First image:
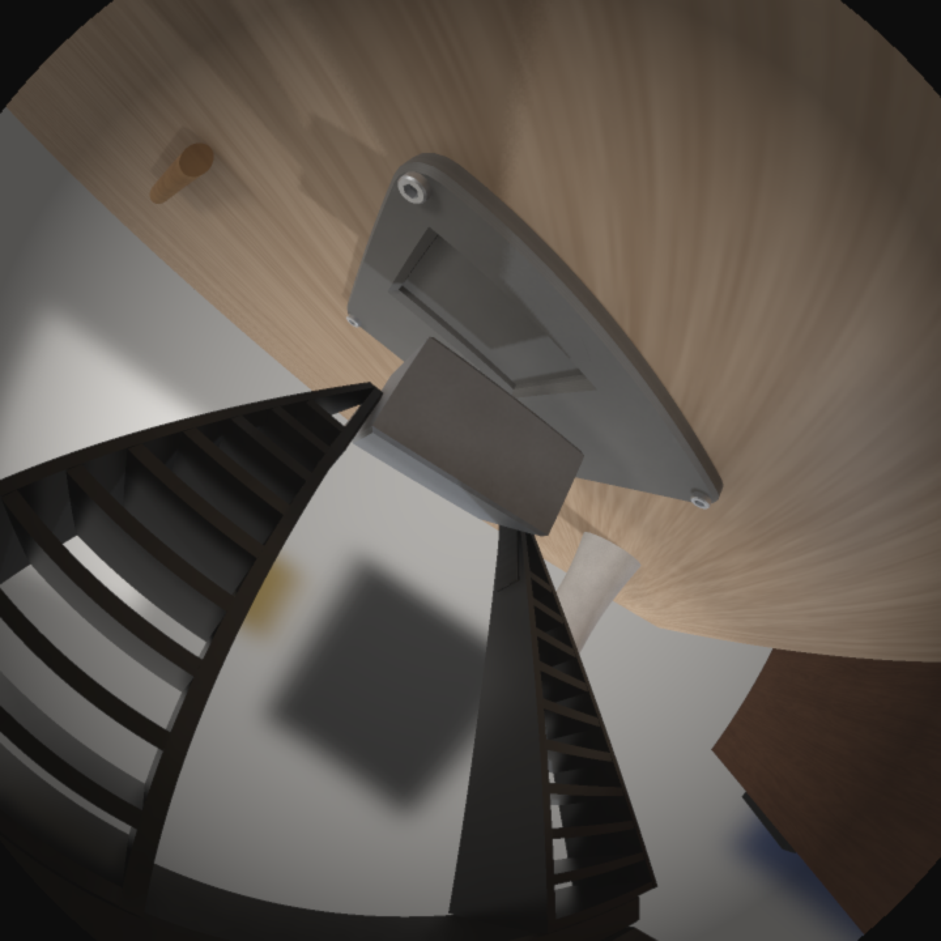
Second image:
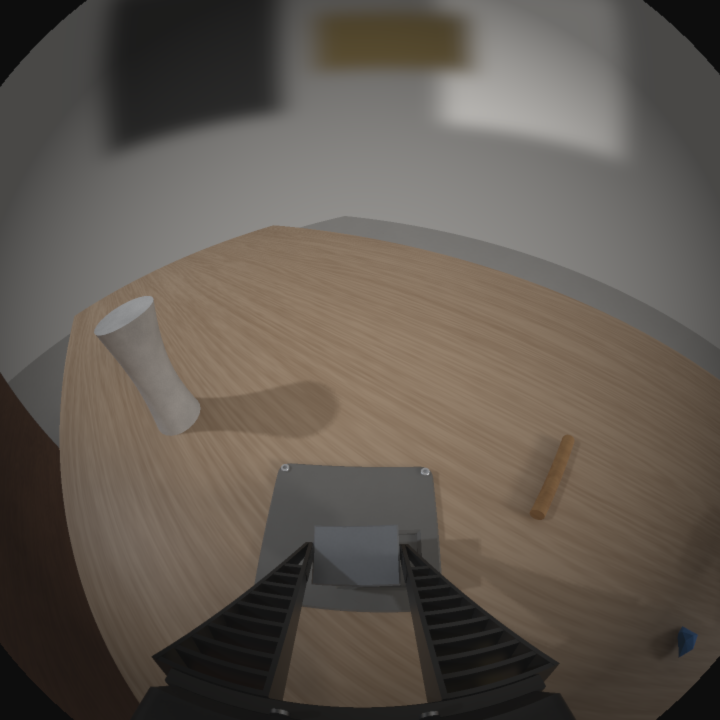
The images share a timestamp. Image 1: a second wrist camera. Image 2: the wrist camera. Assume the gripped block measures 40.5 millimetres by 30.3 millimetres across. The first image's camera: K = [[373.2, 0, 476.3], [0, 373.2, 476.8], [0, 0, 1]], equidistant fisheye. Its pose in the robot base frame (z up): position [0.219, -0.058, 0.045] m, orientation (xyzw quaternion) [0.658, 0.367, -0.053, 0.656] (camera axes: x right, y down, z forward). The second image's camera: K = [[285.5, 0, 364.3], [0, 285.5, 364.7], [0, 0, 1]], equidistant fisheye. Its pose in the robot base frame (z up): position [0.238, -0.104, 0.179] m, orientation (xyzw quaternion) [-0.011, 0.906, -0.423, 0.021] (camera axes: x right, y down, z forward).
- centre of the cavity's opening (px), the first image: [480, 330]
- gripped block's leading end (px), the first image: [482, 408]
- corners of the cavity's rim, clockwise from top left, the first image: [433, 237], [586, 384], [510, 393], [394, 294]
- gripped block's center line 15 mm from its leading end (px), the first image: [450, 464]
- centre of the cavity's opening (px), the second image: [380, 559]
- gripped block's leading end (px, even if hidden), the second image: [360, 559]
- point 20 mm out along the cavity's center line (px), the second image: [380, 552]
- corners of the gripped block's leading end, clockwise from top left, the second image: [325, 534], [396, 533], [398, 583], [323, 583]
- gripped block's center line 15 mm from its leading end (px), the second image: [356, 556]
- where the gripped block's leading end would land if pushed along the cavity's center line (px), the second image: [361, 564]
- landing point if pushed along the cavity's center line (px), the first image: [518, 357]
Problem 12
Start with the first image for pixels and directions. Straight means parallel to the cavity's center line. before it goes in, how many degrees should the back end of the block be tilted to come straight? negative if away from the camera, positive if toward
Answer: -5°
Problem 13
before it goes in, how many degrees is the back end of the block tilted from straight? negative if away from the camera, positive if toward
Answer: +5°
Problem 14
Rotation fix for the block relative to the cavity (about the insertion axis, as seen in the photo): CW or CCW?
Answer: CW
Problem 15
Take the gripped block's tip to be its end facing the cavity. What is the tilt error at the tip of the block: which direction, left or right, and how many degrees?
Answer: Left, 5°
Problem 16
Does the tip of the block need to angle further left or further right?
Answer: Further right
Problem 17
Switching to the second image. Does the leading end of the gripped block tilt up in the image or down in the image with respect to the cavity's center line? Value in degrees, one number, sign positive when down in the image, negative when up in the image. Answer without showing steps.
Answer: -6
